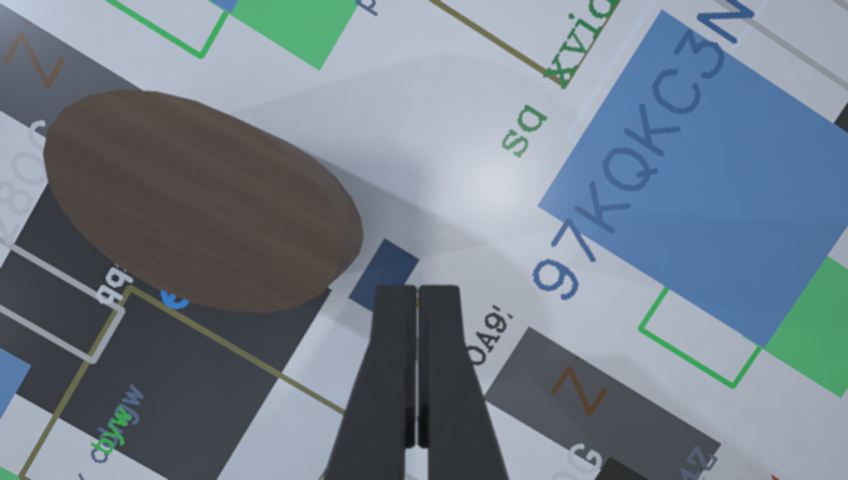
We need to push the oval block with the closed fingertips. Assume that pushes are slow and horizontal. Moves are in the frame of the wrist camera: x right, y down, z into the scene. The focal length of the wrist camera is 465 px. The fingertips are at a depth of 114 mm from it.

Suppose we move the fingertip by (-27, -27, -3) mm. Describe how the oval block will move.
It slides, and turns counterclockwise by about 15° (seen from above).

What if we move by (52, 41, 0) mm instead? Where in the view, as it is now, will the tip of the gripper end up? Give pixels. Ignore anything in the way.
(628, 474)

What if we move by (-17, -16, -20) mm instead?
(334, 241)

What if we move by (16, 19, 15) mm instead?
(474, 368)

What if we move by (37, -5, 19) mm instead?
(547, 279)

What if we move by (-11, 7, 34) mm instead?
(383, 314)

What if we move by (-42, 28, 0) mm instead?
(245, 420)
